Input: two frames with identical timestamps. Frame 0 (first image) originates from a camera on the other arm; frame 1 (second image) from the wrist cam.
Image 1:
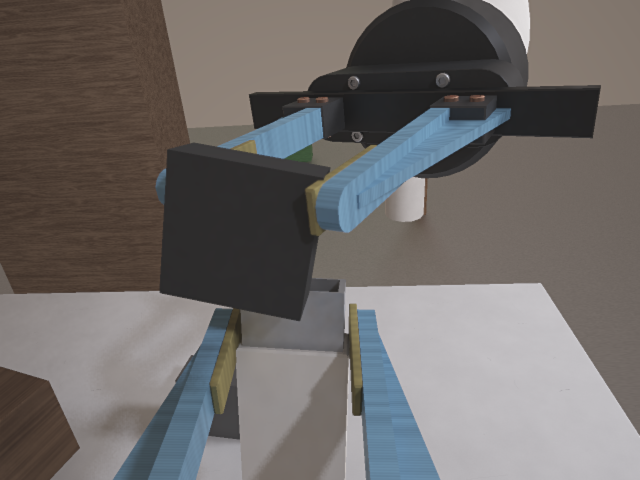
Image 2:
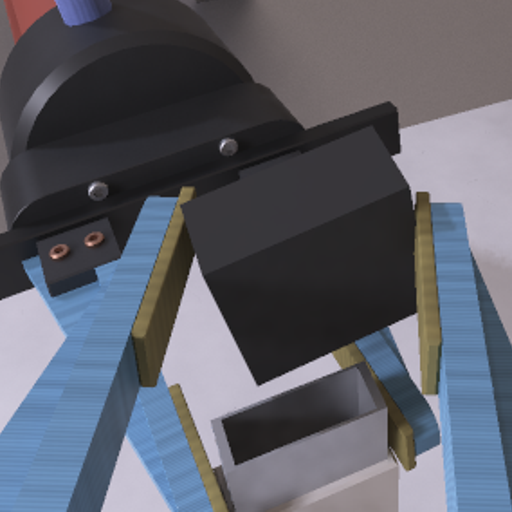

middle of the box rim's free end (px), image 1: [294, 283]
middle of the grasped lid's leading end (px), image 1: [238, 294]
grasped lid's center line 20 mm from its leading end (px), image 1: [247, 214]
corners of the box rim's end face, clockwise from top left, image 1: [248, 274], [346, 279], [344, 293], [239, 288]
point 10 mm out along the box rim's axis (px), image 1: [293, 248]
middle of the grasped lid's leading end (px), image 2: [331, 313]
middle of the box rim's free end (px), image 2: [299, 413]
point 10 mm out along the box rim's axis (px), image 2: [294, 380]
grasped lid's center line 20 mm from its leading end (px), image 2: [309, 245]
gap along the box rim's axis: 2.6 mm
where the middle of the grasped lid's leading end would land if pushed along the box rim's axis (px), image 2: [332, 321]
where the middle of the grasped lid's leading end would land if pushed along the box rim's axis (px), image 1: [238, 304]
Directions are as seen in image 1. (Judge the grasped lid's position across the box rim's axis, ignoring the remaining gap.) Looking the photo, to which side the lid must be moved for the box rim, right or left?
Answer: Right
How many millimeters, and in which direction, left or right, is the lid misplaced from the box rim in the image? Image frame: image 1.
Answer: 14.1 mm, left
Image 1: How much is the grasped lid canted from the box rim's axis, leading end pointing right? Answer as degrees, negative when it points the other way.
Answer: -9
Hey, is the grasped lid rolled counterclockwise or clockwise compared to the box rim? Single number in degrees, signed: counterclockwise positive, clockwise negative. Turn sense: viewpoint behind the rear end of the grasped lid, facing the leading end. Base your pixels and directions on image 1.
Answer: -1
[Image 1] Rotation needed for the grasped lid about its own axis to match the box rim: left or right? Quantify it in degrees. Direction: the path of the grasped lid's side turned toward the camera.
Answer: 1° right
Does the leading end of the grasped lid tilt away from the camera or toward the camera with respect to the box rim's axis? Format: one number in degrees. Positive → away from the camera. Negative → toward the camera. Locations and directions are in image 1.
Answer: 2
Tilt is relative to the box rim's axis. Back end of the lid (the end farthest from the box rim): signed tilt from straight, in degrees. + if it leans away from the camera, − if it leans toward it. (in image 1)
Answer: -2°
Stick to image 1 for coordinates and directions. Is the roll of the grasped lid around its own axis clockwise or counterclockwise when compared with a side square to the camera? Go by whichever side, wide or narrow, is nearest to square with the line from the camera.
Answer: clockwise
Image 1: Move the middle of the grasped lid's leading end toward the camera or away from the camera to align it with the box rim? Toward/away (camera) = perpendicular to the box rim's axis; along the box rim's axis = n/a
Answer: away
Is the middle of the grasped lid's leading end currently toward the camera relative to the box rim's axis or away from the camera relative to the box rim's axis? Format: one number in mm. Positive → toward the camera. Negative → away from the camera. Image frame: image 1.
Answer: 11.3
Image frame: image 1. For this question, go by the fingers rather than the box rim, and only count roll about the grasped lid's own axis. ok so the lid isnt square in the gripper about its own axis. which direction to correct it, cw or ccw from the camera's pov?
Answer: cw
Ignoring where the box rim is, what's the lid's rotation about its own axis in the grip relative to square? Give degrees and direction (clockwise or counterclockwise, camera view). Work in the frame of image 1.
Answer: 24° counterclockwise
